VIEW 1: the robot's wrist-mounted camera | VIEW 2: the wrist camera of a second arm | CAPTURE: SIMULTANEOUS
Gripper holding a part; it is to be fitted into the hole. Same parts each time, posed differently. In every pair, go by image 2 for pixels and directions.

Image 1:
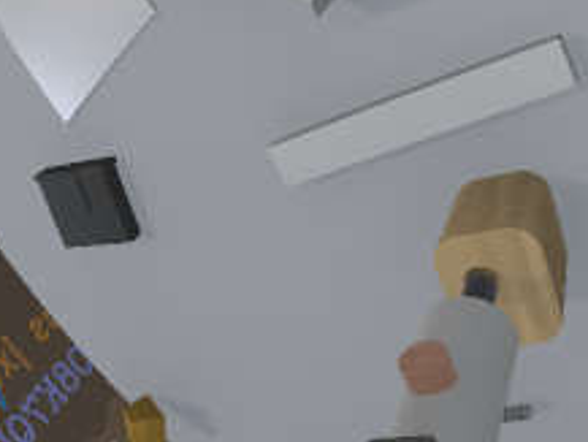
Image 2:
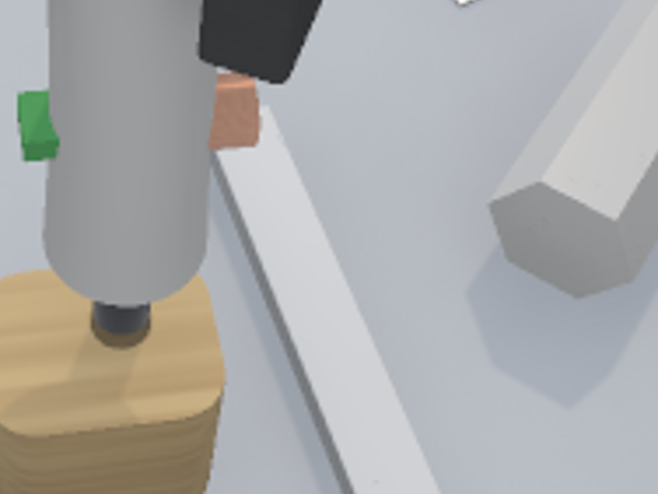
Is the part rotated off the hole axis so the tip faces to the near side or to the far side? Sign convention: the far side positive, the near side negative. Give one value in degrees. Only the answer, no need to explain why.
0
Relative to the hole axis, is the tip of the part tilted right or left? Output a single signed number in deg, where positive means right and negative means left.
0
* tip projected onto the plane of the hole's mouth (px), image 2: [120, 321]

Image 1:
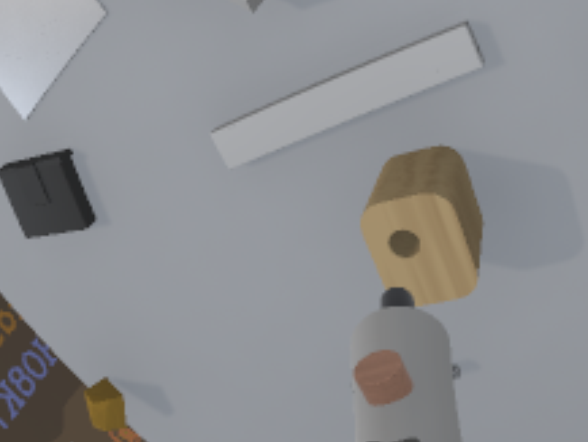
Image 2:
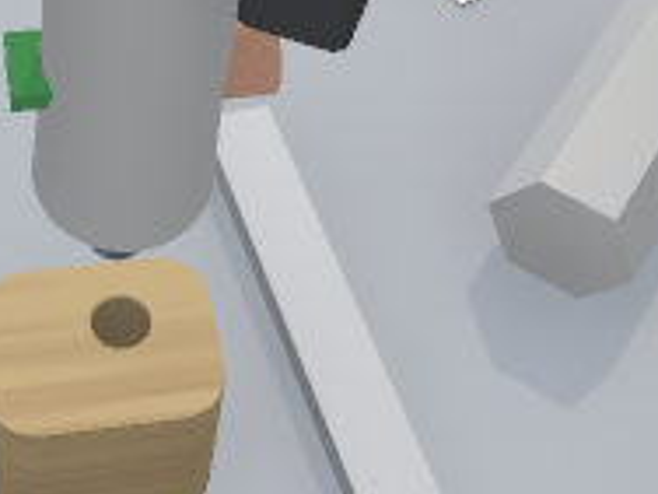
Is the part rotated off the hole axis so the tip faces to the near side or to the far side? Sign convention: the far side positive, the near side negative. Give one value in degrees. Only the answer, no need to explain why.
11
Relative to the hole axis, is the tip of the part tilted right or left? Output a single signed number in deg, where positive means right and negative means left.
-1
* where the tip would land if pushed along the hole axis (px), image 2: [112, 330]

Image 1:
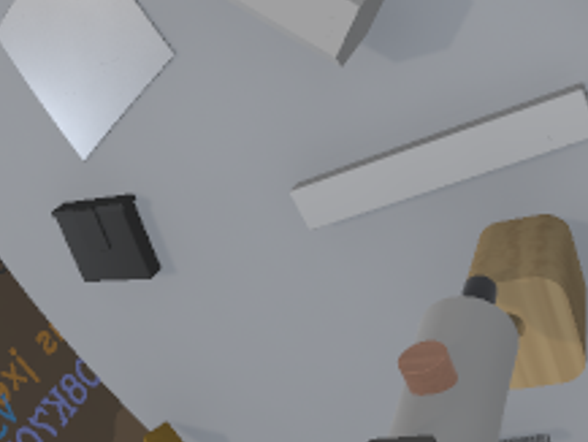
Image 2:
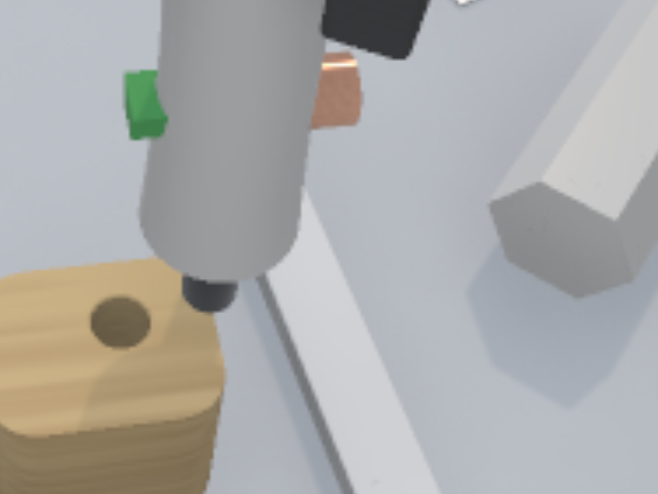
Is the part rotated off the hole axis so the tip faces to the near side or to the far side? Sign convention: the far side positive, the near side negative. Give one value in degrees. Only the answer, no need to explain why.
0
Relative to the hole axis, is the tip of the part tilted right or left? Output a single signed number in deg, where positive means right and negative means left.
0
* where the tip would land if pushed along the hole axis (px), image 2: [208, 295]

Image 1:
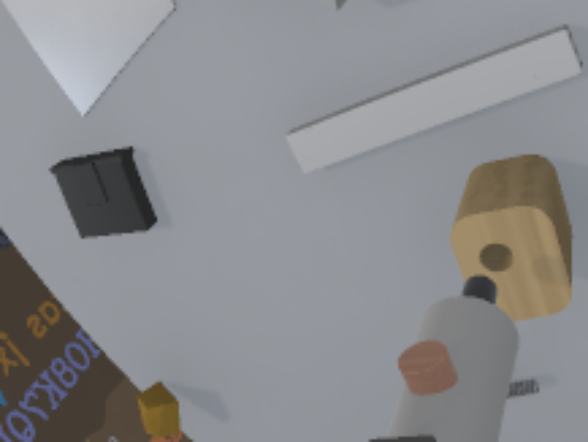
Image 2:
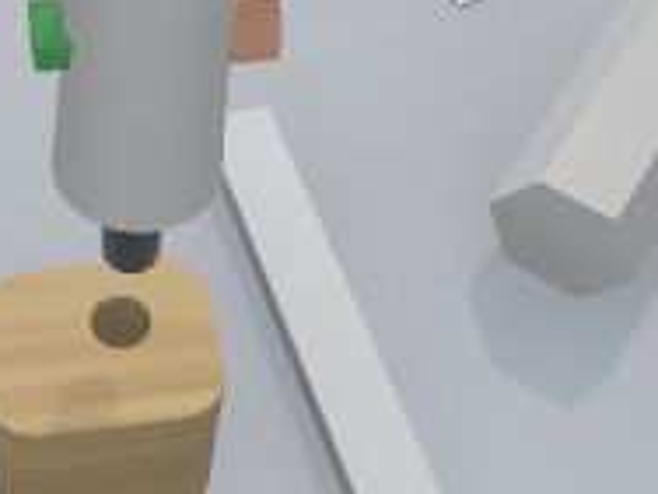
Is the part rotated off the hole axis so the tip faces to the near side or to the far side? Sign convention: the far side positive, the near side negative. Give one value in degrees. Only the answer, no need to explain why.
-2
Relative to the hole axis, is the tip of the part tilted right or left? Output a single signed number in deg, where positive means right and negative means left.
-1
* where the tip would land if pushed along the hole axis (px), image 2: [127, 308]

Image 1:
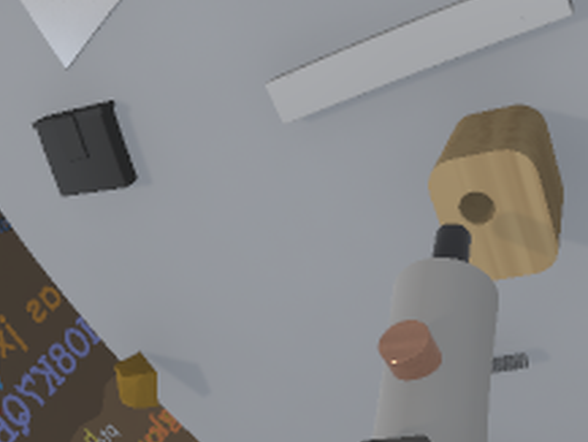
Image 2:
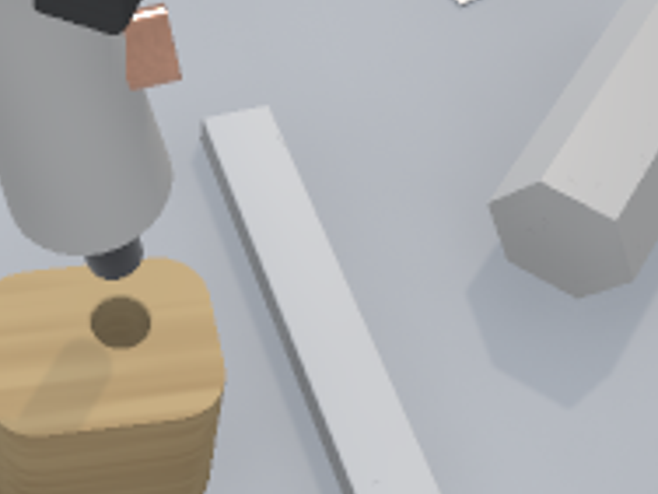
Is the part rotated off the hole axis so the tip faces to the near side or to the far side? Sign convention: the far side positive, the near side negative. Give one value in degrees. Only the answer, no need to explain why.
4
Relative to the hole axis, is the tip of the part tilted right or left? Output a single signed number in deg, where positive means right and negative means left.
11
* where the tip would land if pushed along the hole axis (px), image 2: [113, 298]
